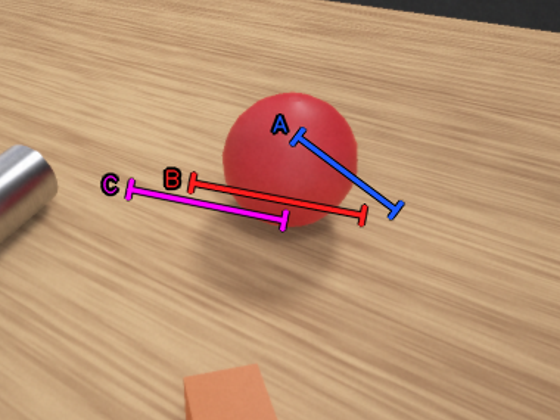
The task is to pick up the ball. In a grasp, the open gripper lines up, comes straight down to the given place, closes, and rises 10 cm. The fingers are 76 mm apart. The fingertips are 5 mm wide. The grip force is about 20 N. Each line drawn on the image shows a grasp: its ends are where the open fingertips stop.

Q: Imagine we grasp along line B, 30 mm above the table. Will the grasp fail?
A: Yes.
